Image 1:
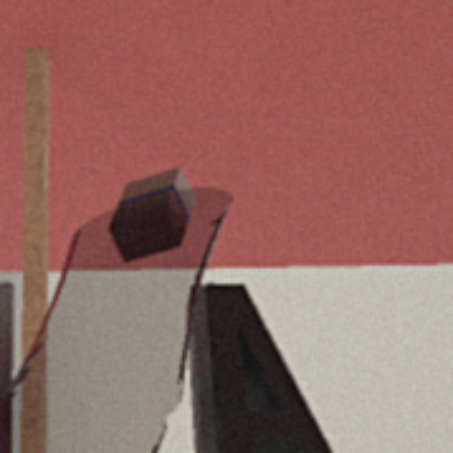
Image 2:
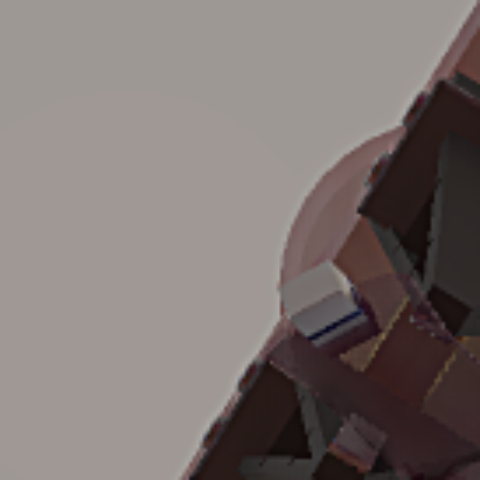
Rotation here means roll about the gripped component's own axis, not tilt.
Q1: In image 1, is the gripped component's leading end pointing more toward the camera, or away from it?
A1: Away

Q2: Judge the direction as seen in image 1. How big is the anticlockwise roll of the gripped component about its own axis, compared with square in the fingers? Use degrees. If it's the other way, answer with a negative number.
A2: +26

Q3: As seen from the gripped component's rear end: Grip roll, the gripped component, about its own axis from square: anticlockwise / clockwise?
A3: Anticlockwise

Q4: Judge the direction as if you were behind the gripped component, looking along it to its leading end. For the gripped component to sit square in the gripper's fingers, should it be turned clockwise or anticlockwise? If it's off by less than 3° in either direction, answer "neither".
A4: Clockwise

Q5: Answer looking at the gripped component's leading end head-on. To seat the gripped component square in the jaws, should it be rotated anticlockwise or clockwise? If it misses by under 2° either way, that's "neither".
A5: Anticlockwise
